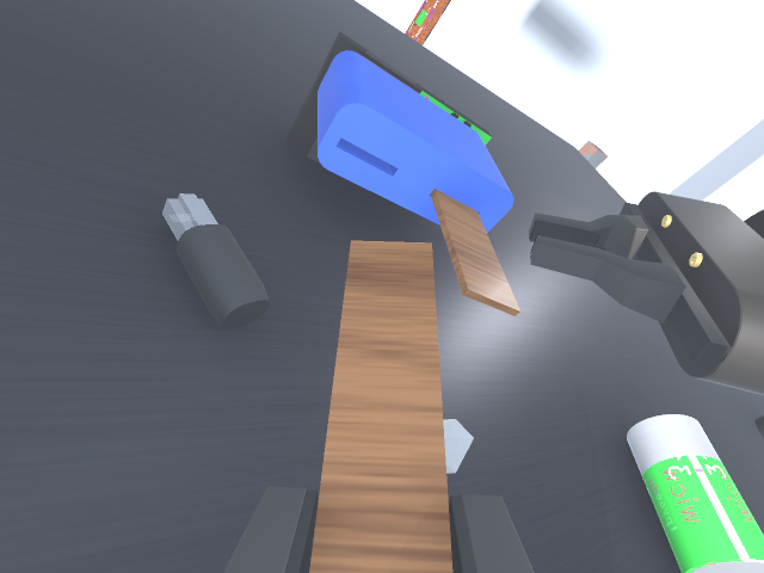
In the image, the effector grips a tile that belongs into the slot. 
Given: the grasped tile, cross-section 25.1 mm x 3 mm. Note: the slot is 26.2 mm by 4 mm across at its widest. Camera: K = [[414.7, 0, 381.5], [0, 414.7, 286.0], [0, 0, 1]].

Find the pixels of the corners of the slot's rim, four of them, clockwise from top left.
[341, 137], [398, 168], [392, 176], [335, 146]
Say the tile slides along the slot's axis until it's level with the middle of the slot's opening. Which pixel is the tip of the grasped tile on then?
[376, 162]
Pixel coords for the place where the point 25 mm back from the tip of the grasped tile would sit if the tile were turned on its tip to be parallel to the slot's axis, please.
[402, 305]
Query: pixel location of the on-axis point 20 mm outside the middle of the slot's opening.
[372, 186]
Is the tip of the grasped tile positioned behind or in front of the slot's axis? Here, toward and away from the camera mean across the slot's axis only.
behind
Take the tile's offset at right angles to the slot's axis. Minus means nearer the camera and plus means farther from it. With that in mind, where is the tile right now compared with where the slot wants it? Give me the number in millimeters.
+2.7 mm
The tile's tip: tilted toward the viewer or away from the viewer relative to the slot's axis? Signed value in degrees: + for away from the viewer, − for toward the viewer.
-1
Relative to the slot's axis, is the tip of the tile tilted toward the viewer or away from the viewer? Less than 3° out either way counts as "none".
none
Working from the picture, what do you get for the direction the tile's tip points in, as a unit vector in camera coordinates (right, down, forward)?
[0.04, -0.75, 0.66]
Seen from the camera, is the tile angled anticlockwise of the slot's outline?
Yes
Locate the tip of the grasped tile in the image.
[391, 244]
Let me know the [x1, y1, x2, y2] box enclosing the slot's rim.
[335, 137, 398, 176]
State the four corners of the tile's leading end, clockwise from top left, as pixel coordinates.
[351, 240], [431, 242], [431, 249], [351, 247]
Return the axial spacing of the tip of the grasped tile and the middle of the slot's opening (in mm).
49.2
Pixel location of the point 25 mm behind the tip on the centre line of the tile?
[389, 307]
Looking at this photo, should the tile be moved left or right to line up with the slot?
It should be moved left.
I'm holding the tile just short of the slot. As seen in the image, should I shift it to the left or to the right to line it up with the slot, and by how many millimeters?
To the left, 2.9 mm
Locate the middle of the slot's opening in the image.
[368, 157]
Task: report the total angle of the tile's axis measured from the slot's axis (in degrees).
8
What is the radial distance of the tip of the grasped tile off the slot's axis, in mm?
4.0
